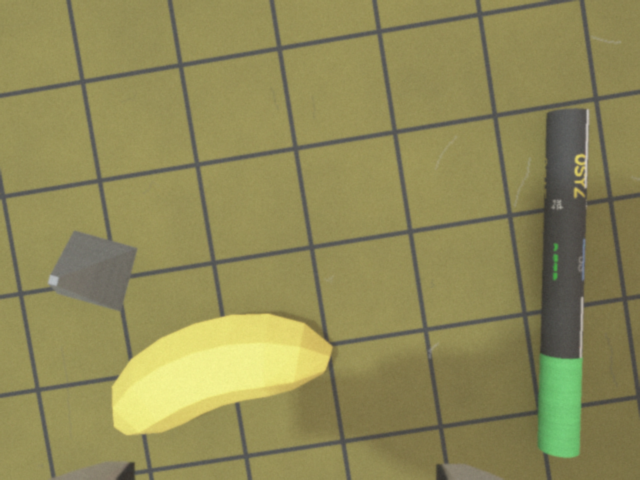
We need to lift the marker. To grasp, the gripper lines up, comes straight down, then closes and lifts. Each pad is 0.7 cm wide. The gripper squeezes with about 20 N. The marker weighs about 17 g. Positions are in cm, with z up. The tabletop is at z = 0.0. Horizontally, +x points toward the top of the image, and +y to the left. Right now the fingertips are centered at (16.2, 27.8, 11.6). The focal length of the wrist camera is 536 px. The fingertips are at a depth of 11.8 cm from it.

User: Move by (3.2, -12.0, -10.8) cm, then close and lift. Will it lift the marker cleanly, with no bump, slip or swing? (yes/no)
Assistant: yes

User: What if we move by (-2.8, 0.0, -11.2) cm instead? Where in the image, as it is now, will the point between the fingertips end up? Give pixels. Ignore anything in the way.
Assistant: (307, 418)

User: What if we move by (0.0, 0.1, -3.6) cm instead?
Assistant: (291, 418)
